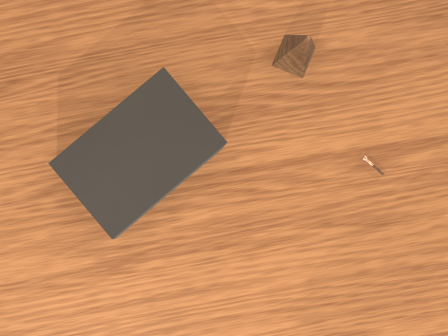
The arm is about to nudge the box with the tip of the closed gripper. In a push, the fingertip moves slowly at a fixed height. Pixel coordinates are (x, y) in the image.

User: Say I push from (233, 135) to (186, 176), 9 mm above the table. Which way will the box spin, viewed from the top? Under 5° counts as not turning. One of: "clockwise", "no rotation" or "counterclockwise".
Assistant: clockwise
